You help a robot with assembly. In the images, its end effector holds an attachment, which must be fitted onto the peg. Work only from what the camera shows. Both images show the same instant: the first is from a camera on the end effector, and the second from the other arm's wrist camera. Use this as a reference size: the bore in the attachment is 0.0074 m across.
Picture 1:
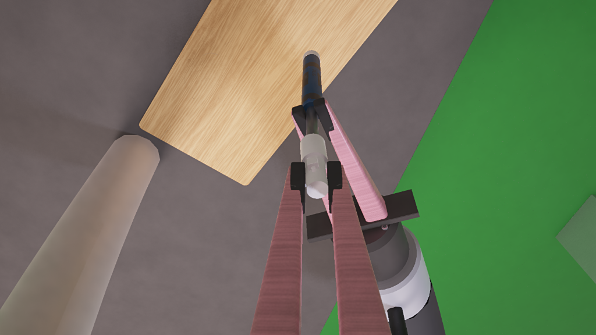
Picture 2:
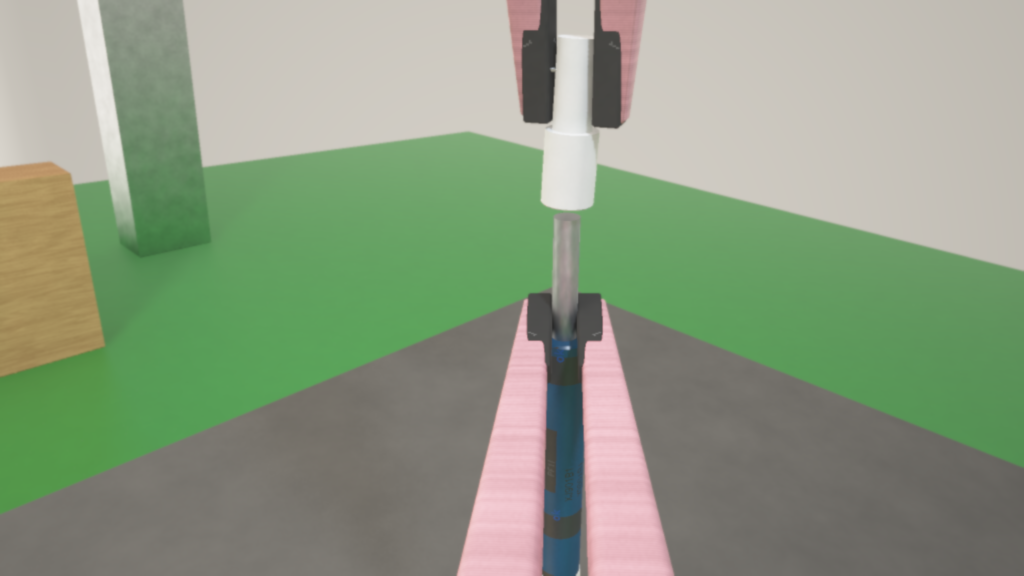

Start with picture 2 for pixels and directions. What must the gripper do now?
Swing the attachment's tail end 2.8 degrees to the left, pivoting on its leading end. Then guide it straight on.
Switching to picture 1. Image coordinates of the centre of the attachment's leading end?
(312, 144)
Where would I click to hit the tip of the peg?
(312, 140)
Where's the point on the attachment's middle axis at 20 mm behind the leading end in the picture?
(315, 165)
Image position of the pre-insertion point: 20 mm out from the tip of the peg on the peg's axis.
(312, 160)
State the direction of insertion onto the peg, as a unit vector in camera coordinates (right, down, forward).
[0.02, -0.57, 0.82]
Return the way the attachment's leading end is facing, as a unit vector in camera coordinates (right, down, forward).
[-0.03, -0.56, 0.82]
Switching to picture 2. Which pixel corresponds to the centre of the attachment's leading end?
(567, 202)
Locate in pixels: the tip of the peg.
(567, 216)
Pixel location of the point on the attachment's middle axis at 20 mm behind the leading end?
(573, 122)
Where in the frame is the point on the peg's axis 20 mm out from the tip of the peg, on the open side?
(568, 137)
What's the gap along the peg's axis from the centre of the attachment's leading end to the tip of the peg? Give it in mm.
3.8 mm
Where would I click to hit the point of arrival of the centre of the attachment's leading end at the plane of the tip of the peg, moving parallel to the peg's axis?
(566, 216)
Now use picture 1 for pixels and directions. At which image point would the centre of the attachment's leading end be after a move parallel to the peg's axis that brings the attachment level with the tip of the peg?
(312, 140)
